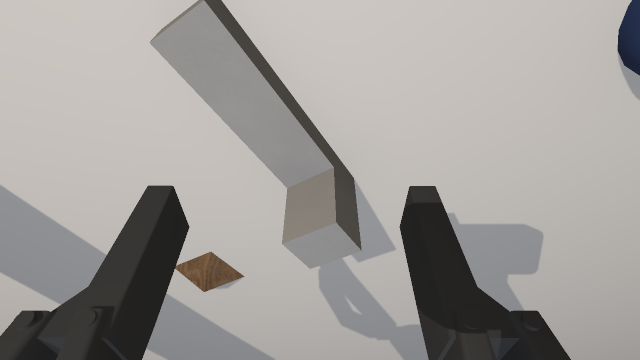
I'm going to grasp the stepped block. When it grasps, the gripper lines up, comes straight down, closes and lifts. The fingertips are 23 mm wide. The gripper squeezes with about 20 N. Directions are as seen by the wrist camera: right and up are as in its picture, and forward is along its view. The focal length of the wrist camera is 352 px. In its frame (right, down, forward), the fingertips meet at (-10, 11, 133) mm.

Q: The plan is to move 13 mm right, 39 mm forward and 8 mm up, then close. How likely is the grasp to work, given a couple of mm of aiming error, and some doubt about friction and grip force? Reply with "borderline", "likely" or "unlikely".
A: unlikely

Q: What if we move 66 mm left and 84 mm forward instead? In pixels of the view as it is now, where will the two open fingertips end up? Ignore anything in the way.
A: (127, 197) and (264, 197)

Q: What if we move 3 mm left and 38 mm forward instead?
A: (207, 201) and (380, 201)

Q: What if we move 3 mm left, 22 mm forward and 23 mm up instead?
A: (194, 151) and (384, 152)

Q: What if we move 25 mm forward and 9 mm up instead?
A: (203, 183) and (390, 183)

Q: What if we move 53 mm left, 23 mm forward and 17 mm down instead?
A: (84, 241) and (273, 242)

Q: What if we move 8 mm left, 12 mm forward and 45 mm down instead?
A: (173, 315) and (377, 315)

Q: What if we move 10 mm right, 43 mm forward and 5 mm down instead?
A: (236, 211) and (404, 211)
